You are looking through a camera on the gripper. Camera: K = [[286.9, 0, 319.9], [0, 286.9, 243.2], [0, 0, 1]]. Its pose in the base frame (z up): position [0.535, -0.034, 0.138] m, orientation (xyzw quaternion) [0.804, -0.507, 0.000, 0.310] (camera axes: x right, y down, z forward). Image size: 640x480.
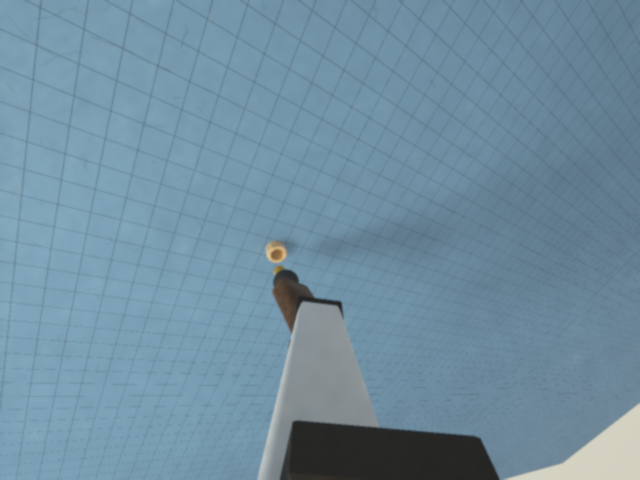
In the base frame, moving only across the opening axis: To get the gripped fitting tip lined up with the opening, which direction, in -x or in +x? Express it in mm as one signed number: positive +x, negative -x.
3.2

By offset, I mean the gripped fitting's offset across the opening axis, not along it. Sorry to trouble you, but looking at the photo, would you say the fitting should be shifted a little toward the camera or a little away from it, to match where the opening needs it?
toward

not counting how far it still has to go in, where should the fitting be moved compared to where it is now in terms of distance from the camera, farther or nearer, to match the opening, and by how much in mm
nearer, 2.5 mm

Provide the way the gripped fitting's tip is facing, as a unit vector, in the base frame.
[-0.09, 0.07, -0.99]

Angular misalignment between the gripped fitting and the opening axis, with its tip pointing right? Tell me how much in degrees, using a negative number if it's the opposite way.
-6

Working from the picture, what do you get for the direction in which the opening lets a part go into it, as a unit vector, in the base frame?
[0.00, 0.00, -1.00]
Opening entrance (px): (277, 254)
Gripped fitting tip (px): (279, 270)
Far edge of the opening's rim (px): (279, 259)
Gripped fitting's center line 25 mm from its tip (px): (293, 295)
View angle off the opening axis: 34°
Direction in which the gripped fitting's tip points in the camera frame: [-0.41, -0.45, 0.80]
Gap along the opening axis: 11.7 mm
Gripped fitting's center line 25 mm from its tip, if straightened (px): (288, 298)
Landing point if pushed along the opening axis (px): (275, 259)
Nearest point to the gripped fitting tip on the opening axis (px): (281, 265)
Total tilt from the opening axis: 6°
